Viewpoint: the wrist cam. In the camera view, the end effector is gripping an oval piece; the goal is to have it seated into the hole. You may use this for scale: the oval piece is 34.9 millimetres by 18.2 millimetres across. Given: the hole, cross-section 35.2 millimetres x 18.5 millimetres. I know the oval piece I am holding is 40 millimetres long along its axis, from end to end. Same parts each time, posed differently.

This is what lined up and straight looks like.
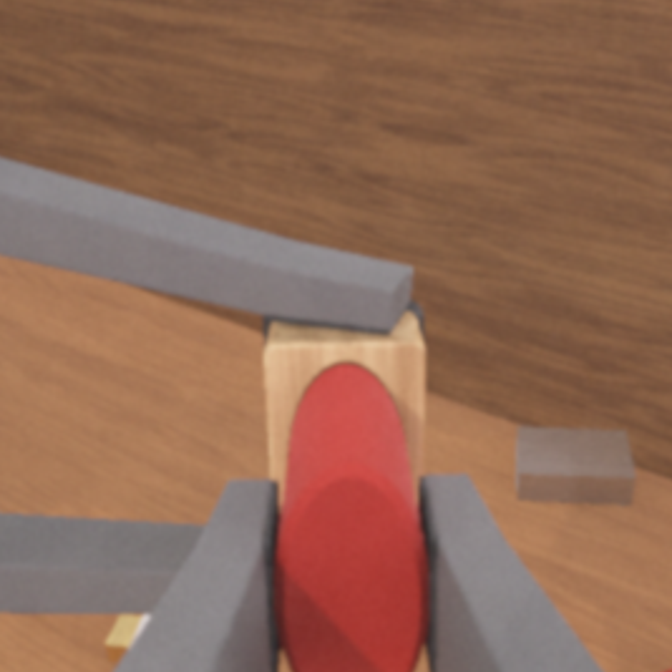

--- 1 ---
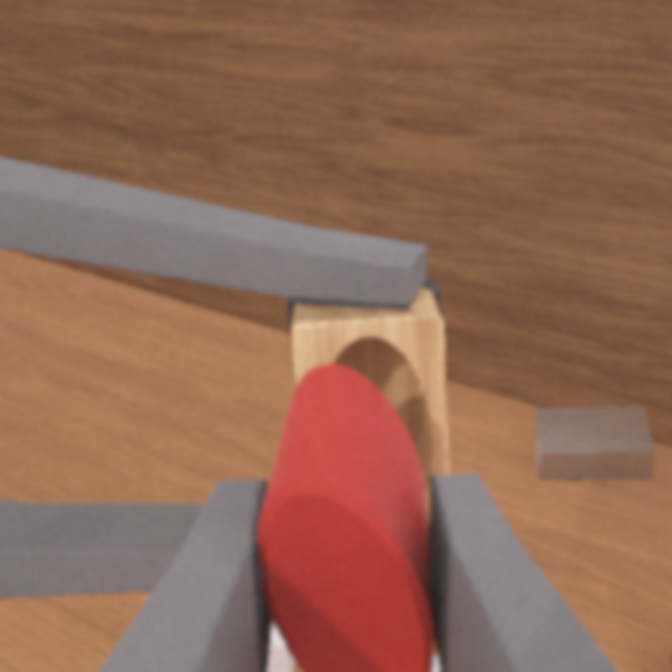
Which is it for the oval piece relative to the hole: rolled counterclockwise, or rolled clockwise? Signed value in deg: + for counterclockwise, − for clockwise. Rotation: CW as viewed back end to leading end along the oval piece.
15
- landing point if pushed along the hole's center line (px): x=358, y=442

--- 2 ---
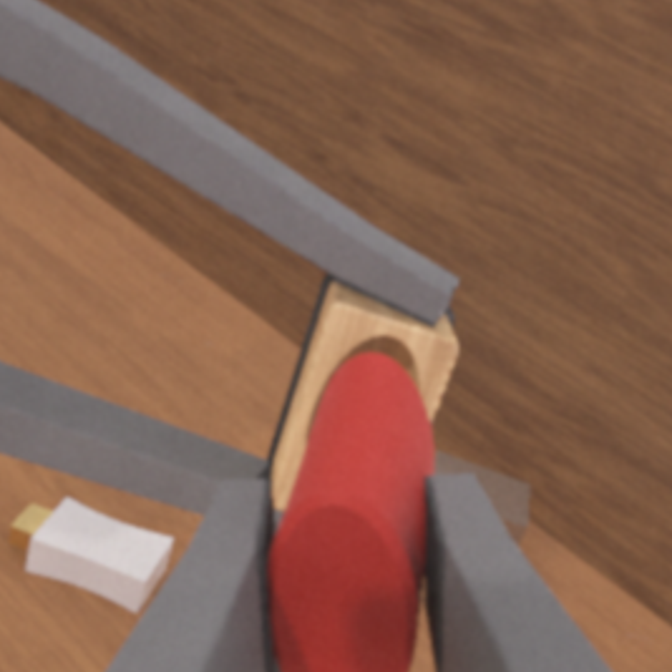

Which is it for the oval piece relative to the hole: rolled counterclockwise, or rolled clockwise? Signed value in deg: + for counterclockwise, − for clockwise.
19
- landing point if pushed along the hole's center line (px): x=369, y=397

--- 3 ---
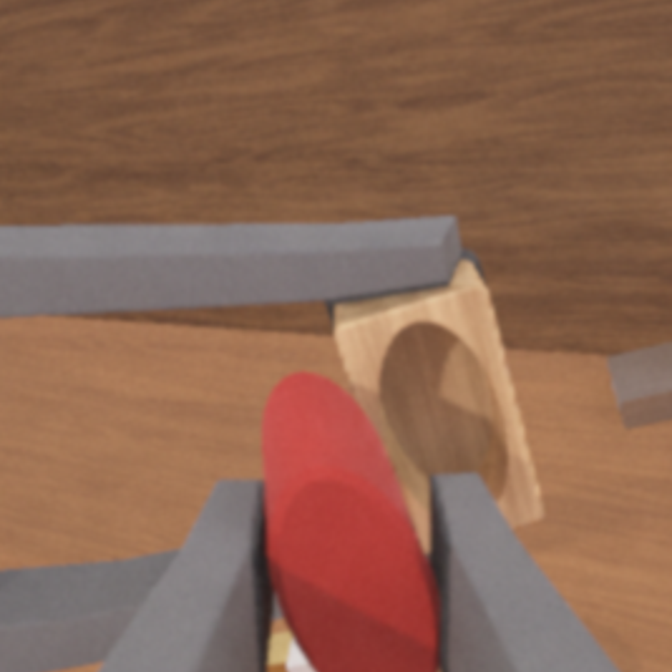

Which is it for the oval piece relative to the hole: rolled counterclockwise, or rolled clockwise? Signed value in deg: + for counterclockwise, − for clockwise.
2
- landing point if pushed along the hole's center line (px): x=331, y=466

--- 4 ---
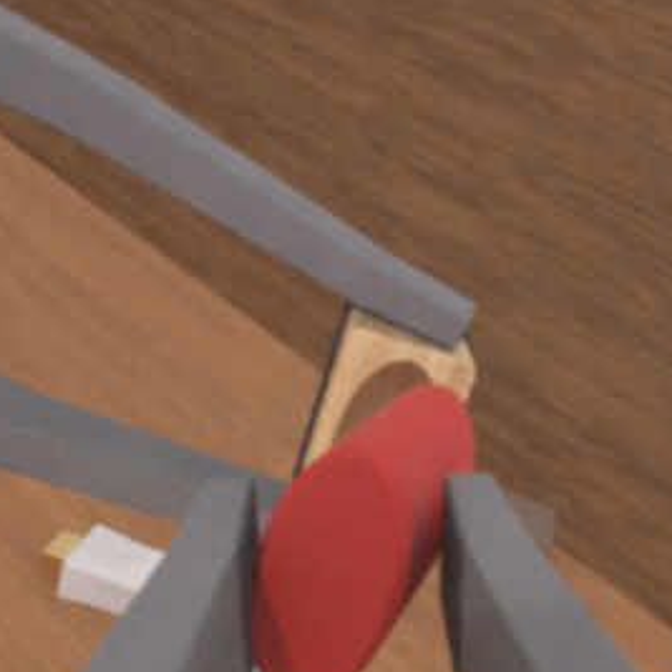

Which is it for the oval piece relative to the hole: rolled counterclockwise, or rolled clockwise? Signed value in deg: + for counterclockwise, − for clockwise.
0
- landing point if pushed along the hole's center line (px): x=401, y=423

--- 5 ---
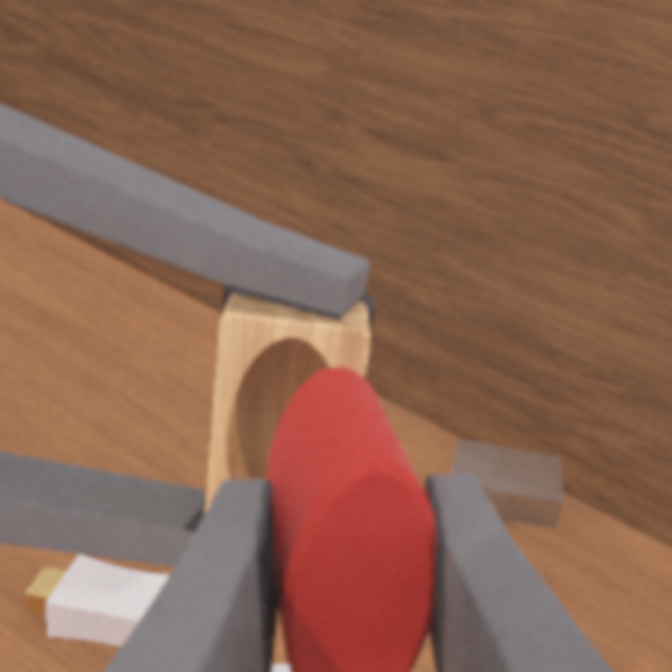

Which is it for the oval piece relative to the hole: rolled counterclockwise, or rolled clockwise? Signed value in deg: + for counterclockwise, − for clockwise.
0
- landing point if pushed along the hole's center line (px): x=326, y=445
